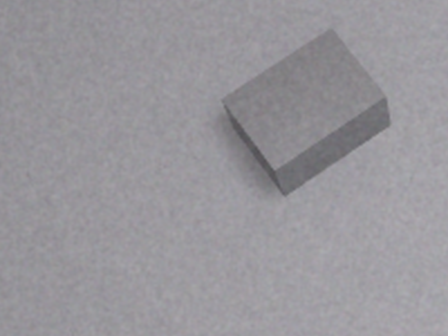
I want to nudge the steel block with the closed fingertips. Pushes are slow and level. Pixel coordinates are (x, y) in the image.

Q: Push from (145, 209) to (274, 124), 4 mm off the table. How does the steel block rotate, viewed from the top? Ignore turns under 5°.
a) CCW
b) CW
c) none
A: b
